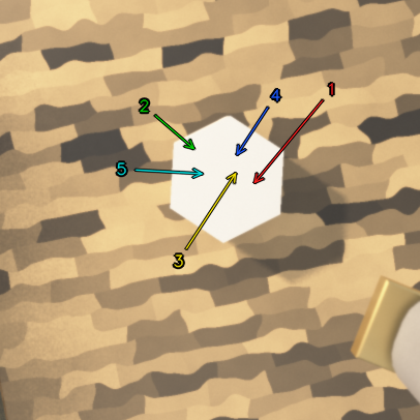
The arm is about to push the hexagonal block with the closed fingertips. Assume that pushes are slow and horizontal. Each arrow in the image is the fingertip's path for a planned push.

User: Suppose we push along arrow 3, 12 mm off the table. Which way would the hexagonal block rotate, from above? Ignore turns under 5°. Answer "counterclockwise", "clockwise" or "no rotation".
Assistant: counterclockwise
